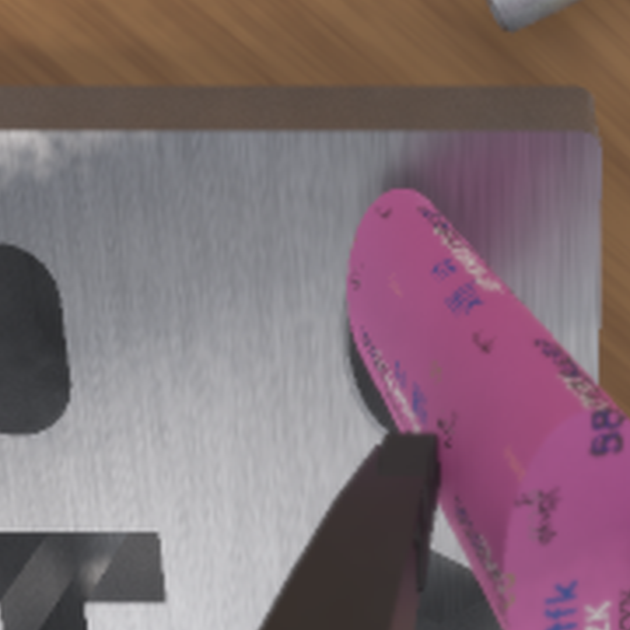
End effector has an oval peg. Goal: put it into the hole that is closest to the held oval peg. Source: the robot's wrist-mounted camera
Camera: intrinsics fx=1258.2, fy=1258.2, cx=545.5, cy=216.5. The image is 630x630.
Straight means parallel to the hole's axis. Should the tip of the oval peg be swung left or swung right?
It should be swung right.
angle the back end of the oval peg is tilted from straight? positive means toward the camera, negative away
+6°
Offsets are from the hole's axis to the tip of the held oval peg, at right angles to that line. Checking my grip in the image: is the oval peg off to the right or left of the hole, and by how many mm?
Left, 3.5 mm
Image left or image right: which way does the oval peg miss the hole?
Image left
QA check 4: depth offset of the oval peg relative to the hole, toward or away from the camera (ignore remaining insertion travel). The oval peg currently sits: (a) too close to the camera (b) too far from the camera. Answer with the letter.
a
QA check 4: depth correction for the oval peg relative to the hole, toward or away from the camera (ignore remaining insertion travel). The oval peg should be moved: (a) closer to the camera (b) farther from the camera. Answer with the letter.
b
